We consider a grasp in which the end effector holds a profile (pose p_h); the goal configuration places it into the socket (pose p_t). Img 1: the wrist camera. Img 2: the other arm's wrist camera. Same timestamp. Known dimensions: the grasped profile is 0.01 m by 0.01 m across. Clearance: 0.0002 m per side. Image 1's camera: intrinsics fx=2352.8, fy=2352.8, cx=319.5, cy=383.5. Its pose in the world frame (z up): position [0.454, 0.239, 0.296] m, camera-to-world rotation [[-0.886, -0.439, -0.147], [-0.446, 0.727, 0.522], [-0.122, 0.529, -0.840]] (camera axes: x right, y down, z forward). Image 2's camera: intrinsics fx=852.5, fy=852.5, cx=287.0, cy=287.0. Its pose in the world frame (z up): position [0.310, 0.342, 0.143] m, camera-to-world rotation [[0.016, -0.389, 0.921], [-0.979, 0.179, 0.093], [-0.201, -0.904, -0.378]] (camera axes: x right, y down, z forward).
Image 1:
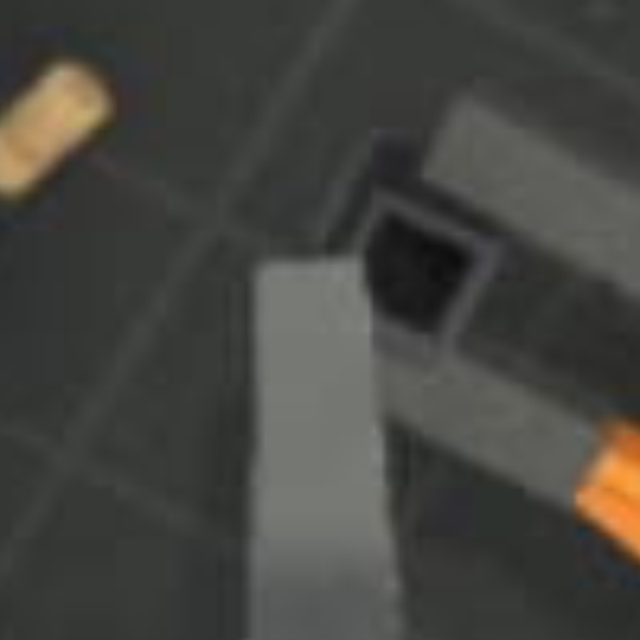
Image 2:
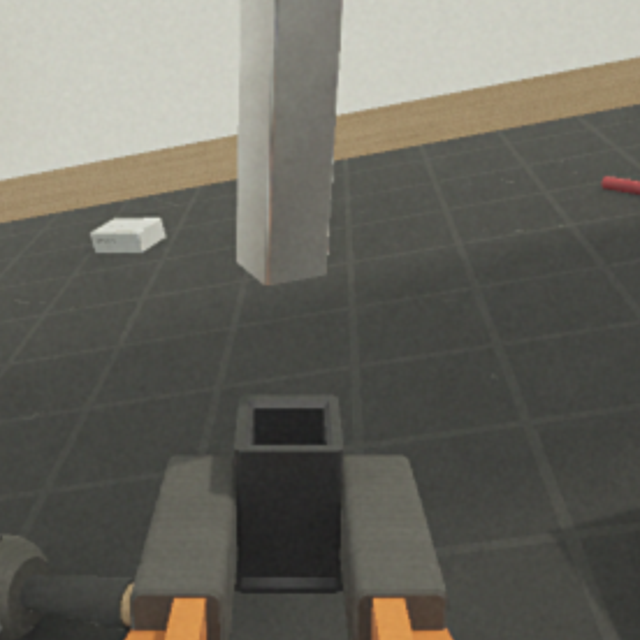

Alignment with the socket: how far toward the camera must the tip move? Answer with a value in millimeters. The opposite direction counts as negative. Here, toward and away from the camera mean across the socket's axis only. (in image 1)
-3.2
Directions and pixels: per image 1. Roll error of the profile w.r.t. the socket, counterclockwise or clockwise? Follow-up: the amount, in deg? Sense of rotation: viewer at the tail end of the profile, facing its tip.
Counterclockwise, 28°
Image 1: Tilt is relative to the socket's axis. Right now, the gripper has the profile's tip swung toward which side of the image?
Left
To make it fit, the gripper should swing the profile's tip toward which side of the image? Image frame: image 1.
Right
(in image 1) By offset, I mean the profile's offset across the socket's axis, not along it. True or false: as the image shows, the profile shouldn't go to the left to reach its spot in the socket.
True
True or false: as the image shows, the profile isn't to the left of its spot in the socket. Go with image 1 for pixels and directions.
False
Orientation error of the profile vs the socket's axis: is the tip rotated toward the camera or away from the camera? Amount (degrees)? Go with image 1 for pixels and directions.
Away, 1°
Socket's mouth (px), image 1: (410,278)
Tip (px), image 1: (313,309)
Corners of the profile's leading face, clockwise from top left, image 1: (260,262), (363,259), (366,356), (264,359)
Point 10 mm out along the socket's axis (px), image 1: (410,311)
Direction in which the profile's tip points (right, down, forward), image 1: [-0.01, -0.35, 0.94]
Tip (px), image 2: (280,267)
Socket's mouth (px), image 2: (288,421)
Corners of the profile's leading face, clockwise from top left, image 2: (234,260), (294,249), (328,274), (265,286)
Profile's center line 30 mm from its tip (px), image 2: (288,54)
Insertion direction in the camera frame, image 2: [0.00, 0.92, 0.39]
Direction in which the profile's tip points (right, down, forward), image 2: [-0.04, 0.91, 0.42]
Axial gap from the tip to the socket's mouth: 19.6 mm
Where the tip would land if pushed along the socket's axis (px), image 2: (281,386)
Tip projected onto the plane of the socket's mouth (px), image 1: (319,246)
